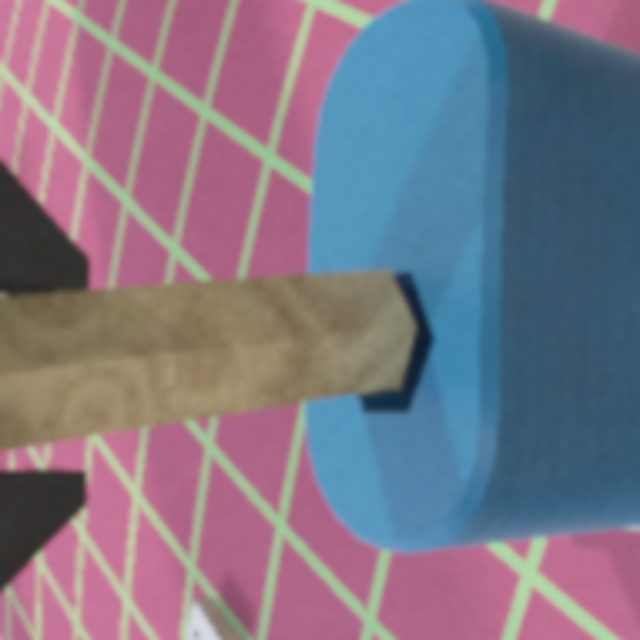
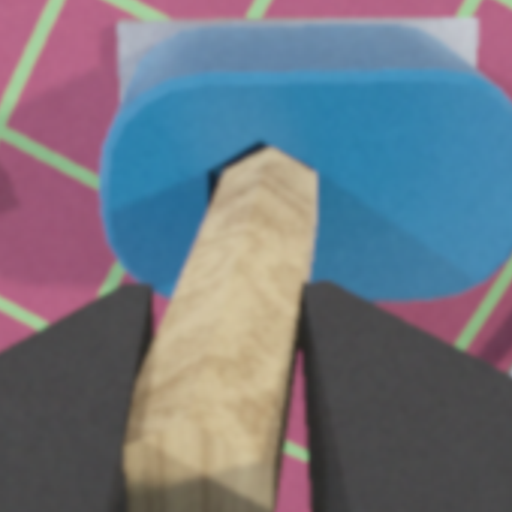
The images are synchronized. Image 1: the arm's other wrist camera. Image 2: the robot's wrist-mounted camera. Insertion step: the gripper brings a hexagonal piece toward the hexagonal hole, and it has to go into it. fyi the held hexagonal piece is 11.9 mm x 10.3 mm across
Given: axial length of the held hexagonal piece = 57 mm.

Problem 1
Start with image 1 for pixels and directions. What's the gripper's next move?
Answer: Swing the hexagonal piece's back end 7.5° toward the top of the picture, pivoting on its tip. Move the hexagonal piece 1 mm toward the bottom of the picture and 1 mm toward the viewer. Then slide it straight in.
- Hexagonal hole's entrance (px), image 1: [385, 343]
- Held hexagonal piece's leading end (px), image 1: [374, 330]
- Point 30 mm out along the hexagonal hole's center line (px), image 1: [69, 327]
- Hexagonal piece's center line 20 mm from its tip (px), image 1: [175, 352]
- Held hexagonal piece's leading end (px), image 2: [270, 197]
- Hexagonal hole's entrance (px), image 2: [260, 199]
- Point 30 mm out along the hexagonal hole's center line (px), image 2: [272, 311]
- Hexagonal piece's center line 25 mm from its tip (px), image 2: [246, 289]
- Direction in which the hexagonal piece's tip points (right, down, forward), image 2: [0.17, -0.21, 0.96]
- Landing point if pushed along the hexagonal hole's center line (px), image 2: [270, 194]
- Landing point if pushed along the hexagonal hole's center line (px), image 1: [382, 330]
